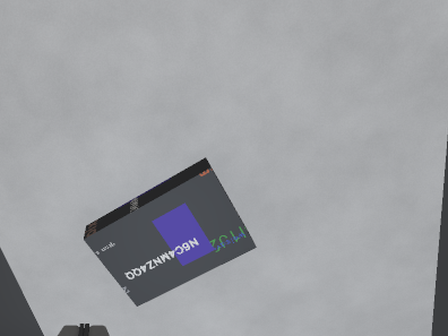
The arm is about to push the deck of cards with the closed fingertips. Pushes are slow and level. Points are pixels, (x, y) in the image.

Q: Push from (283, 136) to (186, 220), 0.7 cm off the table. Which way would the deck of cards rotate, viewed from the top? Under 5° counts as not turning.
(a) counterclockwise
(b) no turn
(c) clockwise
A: b
